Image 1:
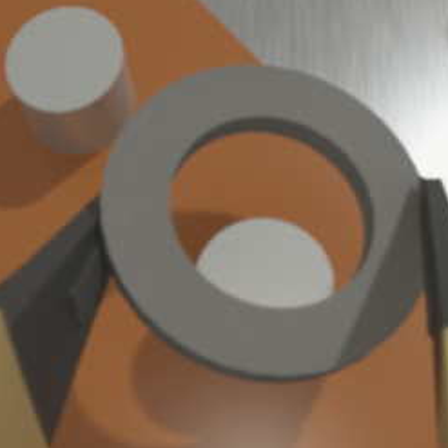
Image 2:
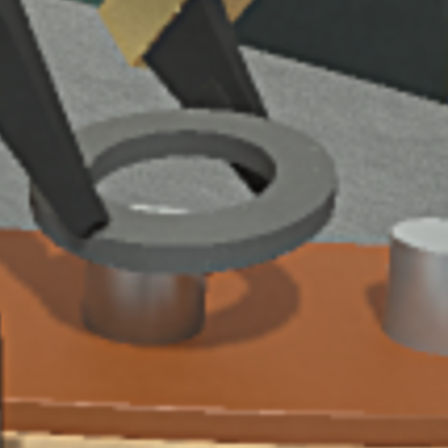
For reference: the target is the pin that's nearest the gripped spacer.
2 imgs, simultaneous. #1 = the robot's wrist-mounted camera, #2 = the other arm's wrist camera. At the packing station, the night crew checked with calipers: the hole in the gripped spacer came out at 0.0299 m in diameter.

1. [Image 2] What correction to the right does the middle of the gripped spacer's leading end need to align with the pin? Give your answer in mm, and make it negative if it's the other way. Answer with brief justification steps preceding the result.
Leading end at (182, 196), pin at (147, 223)
Gap along the axis ≈ 6.5 mm
Pushed straight on, it lands at (180, 235)
Its miss has a component of 33.9 px to the right
Scale that way ≈ 6.09 px/mm
Offset = 33.9 / 6.09 = 5.6 mm
So: -5.6

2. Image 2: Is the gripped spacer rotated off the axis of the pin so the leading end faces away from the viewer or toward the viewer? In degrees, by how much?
12° away

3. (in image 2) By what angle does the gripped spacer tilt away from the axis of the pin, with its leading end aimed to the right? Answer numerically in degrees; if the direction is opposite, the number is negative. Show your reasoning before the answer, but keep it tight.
Leading end at (182, 196)
10 mm back along its center line: (181, 139)
If it were straight, that would be at (185, 135)
The difference has a component of 4.3 px to the left
At about 6.37 px/mm, that's 4.3 / 6.37 = 0.7 mm
Its tail end leans asin(0.7 / 10) = 4° that way, so its leading end points to the right
So: 4

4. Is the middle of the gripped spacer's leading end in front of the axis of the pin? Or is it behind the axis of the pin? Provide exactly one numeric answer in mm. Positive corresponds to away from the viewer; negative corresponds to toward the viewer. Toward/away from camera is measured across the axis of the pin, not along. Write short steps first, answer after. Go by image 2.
Image 2: leading end at (182, 196), pin at (147, 223)
Image 1: leading end at (267, 220), pin at (264, 283)
Let g be the gap along the axis, d the offset away from image 2's camera, and s the offset to the right in image 2
s ≈ 5.6 mm
In image 2 it looks 4.6 mm out along the axis: 0.96 g + 0.29 d = 4.6
In image 1 it looks 9.2 mm out along the axis: 0.25 g - 0.69 d + 0.68 s = 9.2
Solving: g = 6.4 mm, d = -5.5 mm
So: -5.5

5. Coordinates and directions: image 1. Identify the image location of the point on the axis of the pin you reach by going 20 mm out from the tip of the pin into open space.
(266, 243)

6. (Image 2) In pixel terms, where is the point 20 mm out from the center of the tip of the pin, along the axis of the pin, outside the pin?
(152, 105)

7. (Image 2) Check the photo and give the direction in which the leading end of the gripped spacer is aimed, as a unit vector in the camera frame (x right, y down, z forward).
[0.06, 0.89, 0.45]

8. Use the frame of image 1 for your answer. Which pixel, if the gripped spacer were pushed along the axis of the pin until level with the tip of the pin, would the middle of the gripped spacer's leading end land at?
(266, 234)

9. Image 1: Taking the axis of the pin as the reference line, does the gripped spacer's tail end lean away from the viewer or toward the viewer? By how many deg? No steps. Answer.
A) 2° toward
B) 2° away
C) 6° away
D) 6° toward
C
